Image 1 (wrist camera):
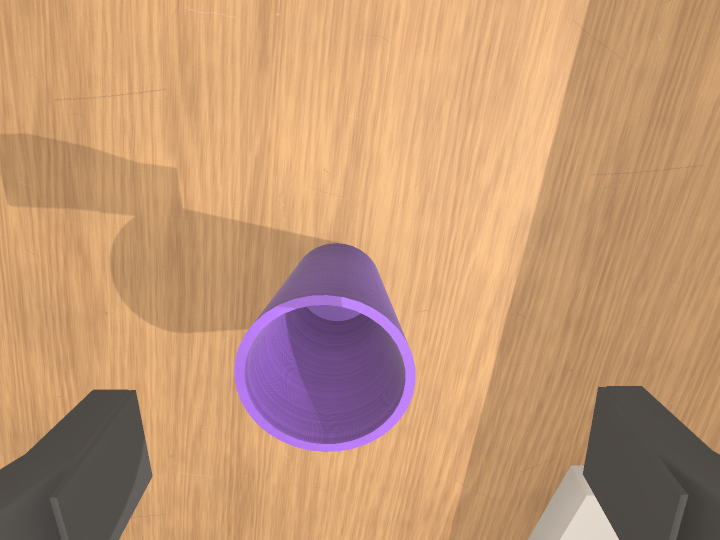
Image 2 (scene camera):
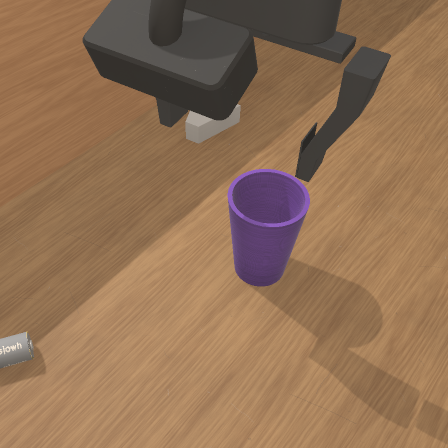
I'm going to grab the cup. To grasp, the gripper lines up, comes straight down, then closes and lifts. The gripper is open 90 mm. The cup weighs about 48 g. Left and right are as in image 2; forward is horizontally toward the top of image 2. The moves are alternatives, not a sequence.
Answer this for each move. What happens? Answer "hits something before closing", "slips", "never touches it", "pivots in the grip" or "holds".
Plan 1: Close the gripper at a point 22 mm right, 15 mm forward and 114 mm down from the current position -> holds
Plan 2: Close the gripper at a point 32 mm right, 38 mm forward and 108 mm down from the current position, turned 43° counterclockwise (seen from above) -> holds
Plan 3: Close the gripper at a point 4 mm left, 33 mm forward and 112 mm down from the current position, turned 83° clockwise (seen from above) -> slips
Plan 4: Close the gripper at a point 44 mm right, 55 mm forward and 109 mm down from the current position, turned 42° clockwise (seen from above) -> hits something before closing
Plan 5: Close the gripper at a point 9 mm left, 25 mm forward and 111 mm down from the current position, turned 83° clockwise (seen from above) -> slips
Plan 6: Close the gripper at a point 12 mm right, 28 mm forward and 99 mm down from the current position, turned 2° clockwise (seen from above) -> hits something before closing
